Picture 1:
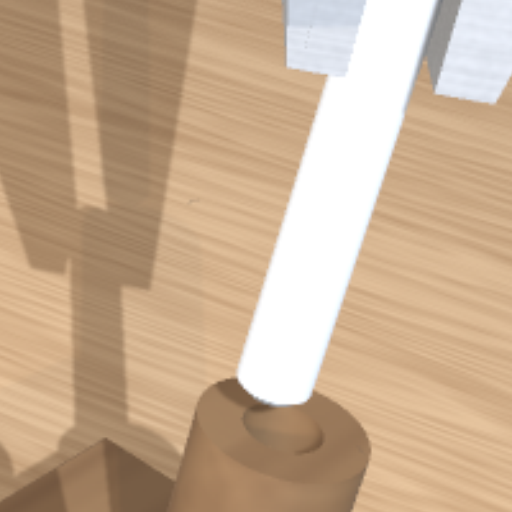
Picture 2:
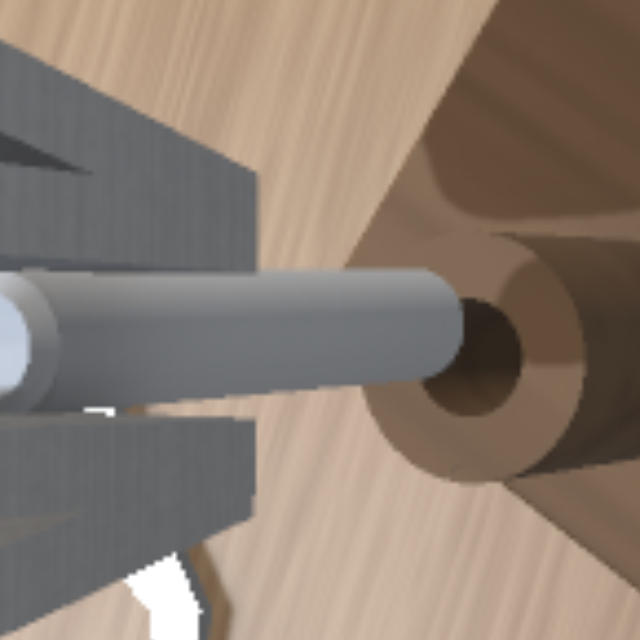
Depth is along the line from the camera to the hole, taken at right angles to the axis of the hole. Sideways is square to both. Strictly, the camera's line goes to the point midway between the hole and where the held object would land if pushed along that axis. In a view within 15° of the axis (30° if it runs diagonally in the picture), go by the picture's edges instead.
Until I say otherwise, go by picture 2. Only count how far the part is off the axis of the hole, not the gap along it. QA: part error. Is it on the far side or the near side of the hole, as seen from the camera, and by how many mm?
Far side, 1 mm
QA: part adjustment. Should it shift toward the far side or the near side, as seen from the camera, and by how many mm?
Near side, 1 mm
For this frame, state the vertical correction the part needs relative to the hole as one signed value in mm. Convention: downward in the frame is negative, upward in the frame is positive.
-2 mm
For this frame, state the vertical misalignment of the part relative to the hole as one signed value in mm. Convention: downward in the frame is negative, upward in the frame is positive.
+2 mm
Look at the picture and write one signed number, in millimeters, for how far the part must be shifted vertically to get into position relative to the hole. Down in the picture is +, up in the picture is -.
+2 mm
